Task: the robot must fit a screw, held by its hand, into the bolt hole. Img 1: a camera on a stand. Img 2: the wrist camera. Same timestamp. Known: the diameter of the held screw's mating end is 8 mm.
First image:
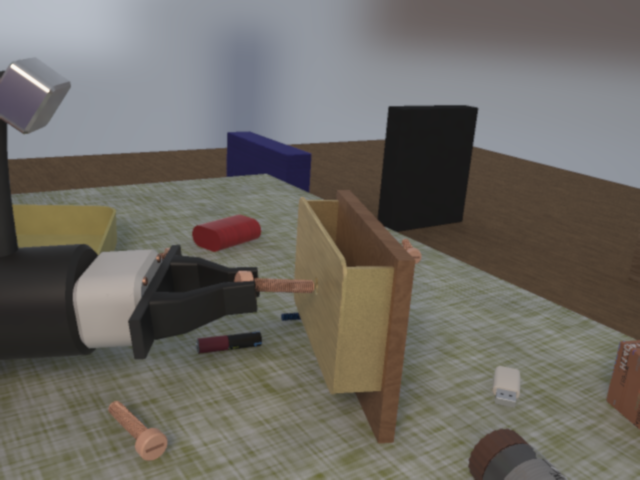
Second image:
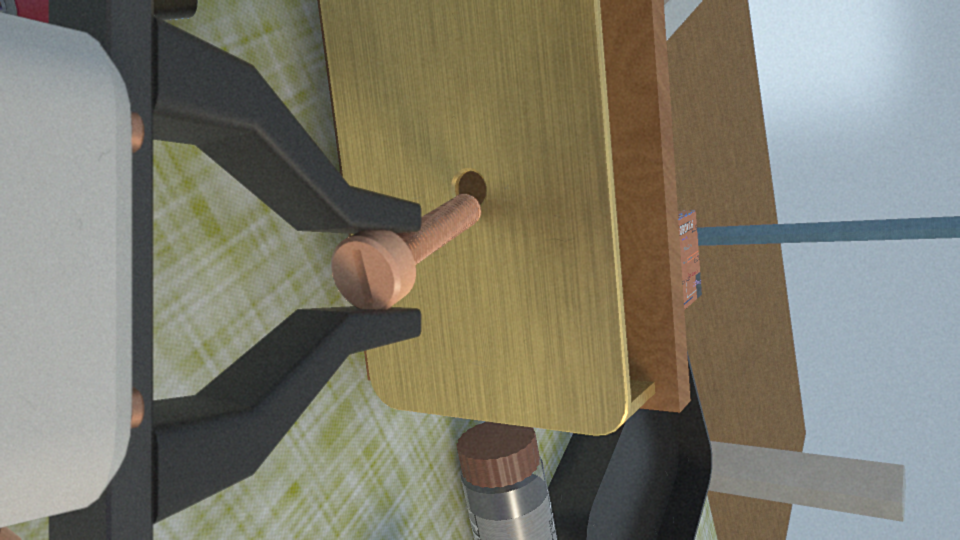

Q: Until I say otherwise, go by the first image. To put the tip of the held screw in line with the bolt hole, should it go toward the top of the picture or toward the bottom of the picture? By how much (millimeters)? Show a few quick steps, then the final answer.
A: Tip at [311, 286], bolt hole at [316, 285]
Gap along the axis ≈ 3.7 mm
Pushed straight in, it lands at [317, 286]
Its miss has a component of 1.0 px toward the bottom of the picture
Scale that way ≈ 1.69 px/mm
Offset = 1.0 / 1.69 = 0.6 mm
So: 0.6 mm up
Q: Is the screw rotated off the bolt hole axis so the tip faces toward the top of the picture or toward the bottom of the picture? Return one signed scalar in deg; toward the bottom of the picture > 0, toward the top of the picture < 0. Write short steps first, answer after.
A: Tip at [311, 286]
30 mm back along its center line: [263, 285]
If it were straight, that would be at [260, 287]
The difference has a component of 2.3 px toward the top of the picture
At about 1.74 px/mm, that's 2.3 / 1.74 = 1.3 mm
Its back end leans asin(1.3 / 30) = 2° that way, so its tip points toward the bottom of the picture
So: 2
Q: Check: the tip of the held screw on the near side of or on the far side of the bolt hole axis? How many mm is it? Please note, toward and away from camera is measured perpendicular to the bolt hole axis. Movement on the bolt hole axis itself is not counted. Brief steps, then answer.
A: The first image: tip at [311, 286], bolt hole at [316, 285]
The second image: tip at [466, 209], bolt hole at [468, 189]
Let g be the gap along the axis, d the offset away from the first image's camera, and s the offset downward in the first image
s ≈ 0.6 mm
In the first image it looks 2.7 mm out along the axis: 0.98 g + 0.2 d = 2.7
In the second image it looks 4.5 mm across the axis (down is positive): -0.94 d + 0.35 s = 4.5
Solving: g = 3.7 mm, d = -4.6 mm
So: 4.6 mm to the near side
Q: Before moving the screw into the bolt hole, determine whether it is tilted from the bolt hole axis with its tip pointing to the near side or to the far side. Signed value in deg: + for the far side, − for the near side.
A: 12
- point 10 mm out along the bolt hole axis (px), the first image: [299, 285]
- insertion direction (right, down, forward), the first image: [0.98, 0.00, 0.21]
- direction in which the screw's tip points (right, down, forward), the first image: [0.91, 0.06, 0.41]
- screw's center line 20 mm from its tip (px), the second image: [427, 234]
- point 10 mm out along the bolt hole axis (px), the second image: [444, 193]
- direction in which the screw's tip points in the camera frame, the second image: [0.41, -0.35, 0.84]
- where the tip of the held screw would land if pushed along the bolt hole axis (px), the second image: [474, 207]
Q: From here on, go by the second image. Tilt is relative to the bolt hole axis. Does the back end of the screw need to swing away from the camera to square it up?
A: Yes
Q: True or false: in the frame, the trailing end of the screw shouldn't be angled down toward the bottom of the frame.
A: True
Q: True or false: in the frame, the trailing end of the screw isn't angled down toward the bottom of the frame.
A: False
